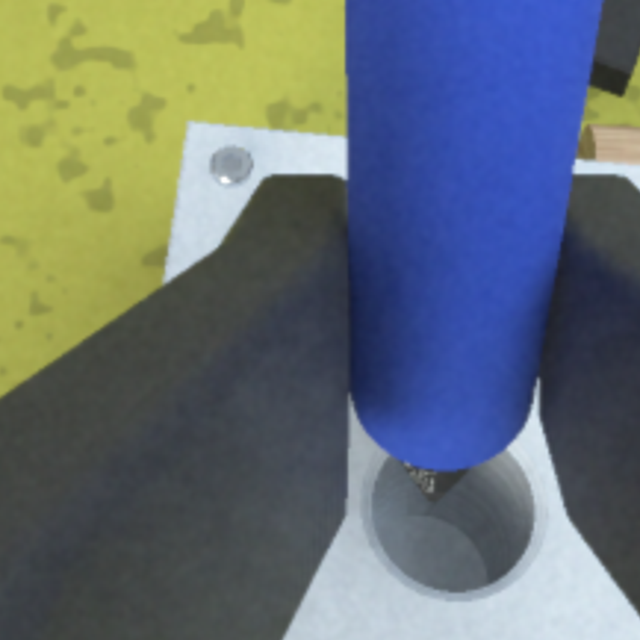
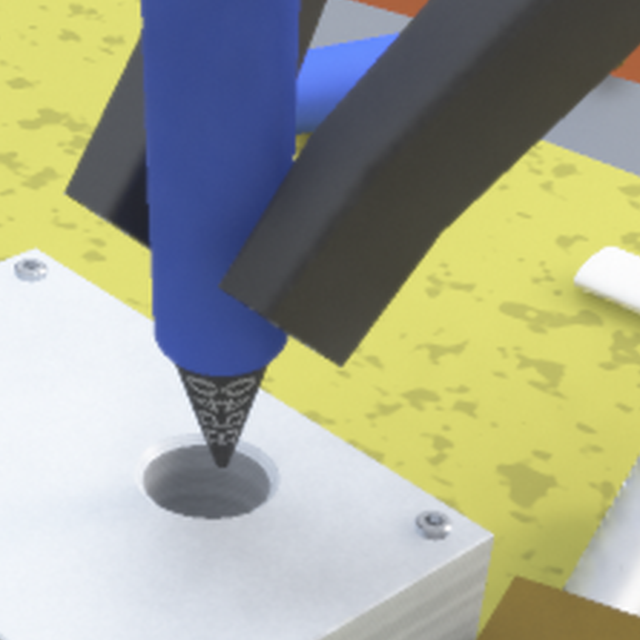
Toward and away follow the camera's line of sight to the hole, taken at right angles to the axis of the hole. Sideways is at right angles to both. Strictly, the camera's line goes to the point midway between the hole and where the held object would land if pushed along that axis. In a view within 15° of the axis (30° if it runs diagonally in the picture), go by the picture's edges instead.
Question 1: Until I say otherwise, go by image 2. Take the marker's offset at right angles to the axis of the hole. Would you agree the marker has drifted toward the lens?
Yes
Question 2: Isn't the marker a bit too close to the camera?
Yes
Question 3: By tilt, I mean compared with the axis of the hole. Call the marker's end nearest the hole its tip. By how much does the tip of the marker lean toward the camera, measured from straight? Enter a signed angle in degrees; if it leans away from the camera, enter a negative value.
-10°
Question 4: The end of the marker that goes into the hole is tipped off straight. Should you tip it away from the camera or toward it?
toward
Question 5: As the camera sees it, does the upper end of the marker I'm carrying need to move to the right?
Yes
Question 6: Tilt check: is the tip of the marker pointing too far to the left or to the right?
right
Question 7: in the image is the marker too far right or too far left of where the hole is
too far right
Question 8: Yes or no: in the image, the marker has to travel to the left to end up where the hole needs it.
Yes
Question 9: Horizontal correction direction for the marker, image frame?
left
